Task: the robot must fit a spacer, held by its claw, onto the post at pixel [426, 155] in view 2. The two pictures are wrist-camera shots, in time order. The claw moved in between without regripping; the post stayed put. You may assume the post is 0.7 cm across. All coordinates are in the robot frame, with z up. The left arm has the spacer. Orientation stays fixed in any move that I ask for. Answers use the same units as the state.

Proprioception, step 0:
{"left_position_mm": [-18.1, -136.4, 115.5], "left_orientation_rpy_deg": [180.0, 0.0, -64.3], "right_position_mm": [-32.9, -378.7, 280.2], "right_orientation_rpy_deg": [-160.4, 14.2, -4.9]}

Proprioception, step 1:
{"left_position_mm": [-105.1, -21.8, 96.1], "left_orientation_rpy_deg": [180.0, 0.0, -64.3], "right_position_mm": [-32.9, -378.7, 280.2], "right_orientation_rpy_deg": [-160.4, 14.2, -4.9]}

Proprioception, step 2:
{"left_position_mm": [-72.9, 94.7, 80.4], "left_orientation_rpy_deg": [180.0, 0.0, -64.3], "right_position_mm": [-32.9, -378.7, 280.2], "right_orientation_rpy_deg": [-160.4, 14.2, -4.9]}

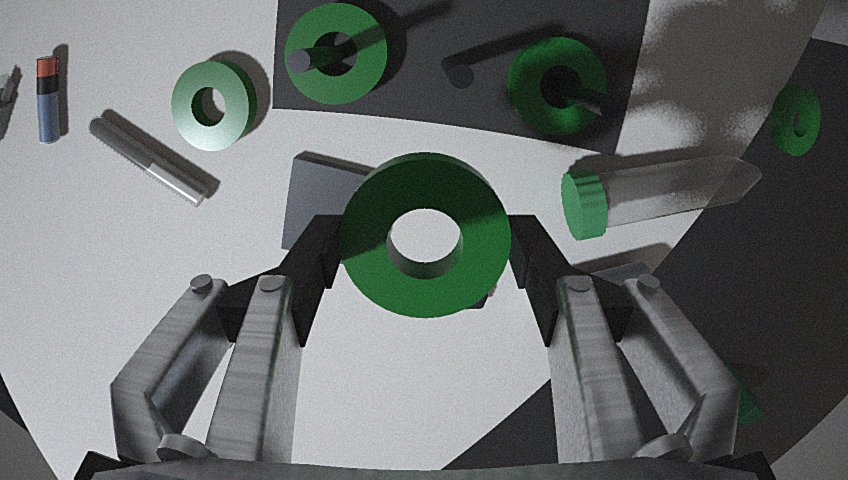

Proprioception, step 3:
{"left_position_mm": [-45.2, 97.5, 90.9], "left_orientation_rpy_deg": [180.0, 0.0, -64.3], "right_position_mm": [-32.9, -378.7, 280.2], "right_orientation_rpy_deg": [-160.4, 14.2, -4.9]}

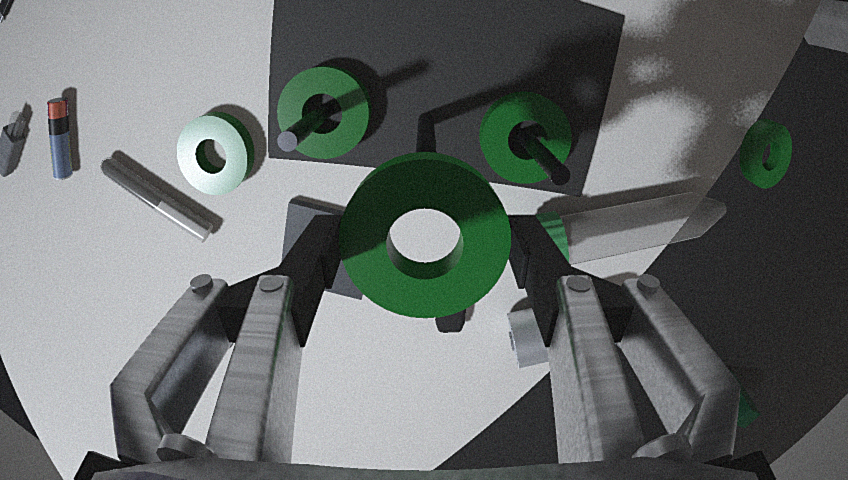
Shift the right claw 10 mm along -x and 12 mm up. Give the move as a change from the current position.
[-10.0, 0.0, 12.0]
